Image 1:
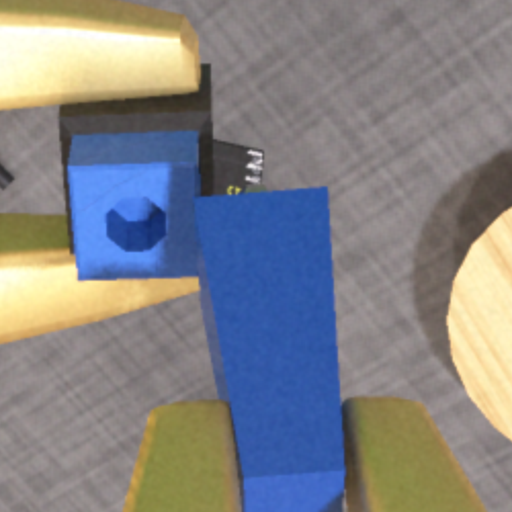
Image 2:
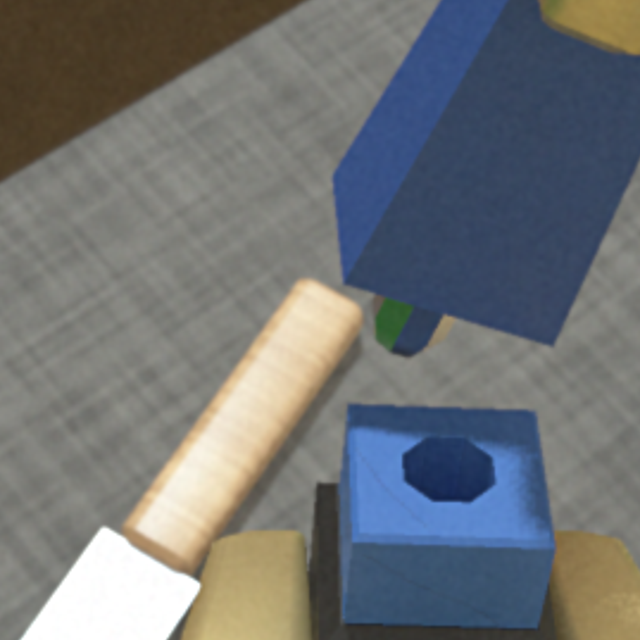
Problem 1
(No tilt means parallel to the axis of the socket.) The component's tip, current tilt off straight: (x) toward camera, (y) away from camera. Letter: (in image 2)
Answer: x
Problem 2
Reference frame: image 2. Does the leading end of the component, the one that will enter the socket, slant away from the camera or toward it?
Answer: toward
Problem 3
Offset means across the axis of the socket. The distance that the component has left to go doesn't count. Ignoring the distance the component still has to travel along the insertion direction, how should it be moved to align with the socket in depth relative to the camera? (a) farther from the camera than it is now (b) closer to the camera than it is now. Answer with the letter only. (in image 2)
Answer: b
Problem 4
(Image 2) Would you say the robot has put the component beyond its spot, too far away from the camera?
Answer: Yes
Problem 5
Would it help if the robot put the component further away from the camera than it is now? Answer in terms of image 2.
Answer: No
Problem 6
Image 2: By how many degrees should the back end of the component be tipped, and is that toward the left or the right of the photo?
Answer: 18°, toward the left.
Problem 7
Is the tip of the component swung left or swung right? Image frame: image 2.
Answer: It's swung left.
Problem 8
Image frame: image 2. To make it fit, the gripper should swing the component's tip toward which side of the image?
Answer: Right
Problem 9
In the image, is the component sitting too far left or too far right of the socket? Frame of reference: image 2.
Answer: Left
